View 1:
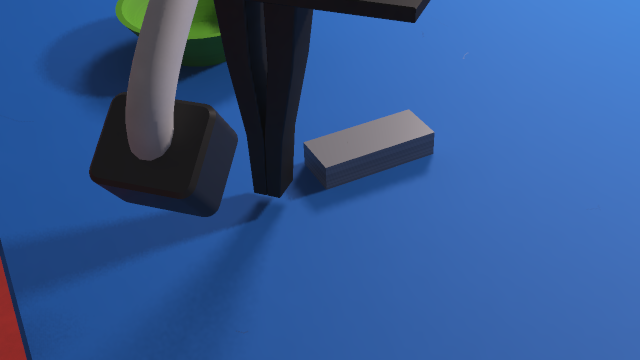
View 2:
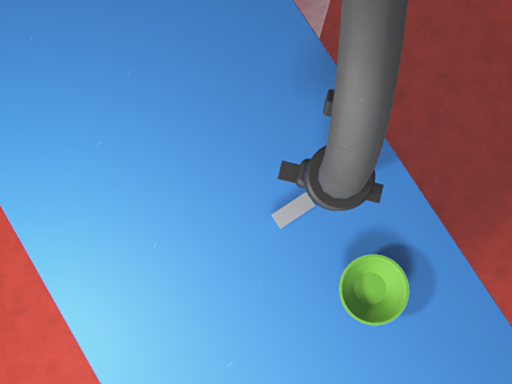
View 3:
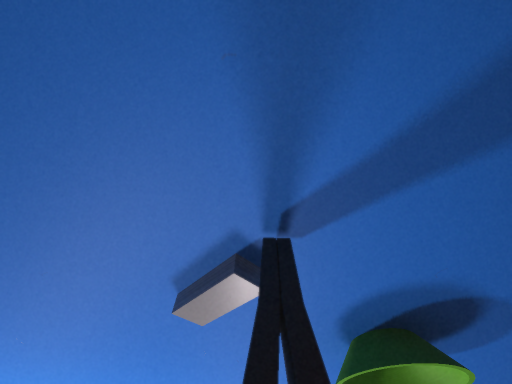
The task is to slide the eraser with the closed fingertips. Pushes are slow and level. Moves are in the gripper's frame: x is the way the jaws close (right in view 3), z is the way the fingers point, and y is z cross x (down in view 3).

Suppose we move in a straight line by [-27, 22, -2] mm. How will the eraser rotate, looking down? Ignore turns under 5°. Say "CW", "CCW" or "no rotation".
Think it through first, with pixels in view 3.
The push goes from [275, 248] to [223, 274].
In view 3, it goes mostly left.
The center of mass is at [217, 292].
The push's line passes above the center of mass.
Pushing left, above the center of mass, turns it counterclockwise.
Answer: CCW
